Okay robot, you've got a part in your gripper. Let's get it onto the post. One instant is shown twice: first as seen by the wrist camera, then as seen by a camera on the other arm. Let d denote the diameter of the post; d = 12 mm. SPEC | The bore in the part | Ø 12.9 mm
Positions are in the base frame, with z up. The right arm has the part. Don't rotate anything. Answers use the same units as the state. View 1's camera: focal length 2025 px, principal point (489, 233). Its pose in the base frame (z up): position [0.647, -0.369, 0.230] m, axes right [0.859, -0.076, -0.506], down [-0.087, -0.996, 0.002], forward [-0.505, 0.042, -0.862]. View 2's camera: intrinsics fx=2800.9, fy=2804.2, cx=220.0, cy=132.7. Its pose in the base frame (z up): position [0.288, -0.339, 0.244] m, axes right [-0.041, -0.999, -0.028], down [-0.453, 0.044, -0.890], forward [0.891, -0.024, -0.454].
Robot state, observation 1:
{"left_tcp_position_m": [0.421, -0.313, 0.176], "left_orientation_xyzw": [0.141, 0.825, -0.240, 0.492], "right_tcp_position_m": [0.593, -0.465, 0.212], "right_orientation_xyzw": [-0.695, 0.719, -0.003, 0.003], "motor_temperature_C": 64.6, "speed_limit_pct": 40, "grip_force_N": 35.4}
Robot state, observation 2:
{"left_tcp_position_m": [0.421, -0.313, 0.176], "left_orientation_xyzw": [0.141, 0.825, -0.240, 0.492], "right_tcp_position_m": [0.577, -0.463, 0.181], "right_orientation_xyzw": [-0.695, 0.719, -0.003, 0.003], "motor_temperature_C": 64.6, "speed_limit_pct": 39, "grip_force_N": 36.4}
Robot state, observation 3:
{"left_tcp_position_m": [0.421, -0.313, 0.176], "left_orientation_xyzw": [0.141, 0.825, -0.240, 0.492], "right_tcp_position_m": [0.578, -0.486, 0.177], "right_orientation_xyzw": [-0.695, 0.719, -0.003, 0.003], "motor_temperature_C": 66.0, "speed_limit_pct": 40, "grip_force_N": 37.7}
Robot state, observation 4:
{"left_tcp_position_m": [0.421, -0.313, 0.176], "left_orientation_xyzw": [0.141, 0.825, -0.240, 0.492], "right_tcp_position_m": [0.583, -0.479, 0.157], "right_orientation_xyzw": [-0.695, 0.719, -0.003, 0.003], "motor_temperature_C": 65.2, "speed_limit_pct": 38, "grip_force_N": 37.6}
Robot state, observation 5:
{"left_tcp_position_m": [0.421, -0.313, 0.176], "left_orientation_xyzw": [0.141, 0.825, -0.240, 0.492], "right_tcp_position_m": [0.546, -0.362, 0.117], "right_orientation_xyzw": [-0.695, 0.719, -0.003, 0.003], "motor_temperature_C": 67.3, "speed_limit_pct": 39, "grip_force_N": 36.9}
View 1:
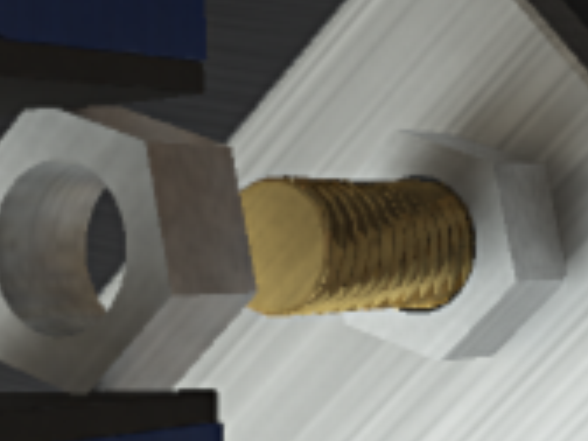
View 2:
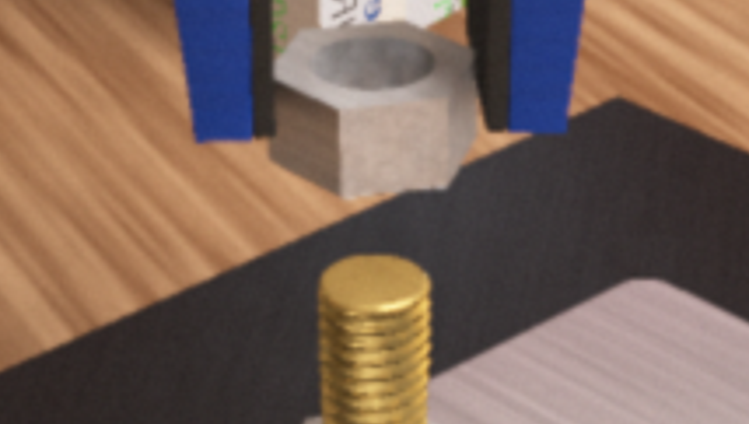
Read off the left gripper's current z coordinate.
0.176 m
